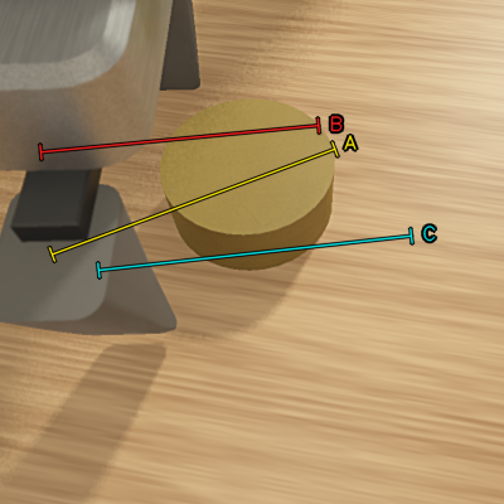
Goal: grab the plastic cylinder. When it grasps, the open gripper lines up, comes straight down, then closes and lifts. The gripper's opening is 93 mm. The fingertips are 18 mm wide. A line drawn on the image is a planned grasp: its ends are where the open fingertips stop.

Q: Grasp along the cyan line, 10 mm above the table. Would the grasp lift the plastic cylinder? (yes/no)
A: no
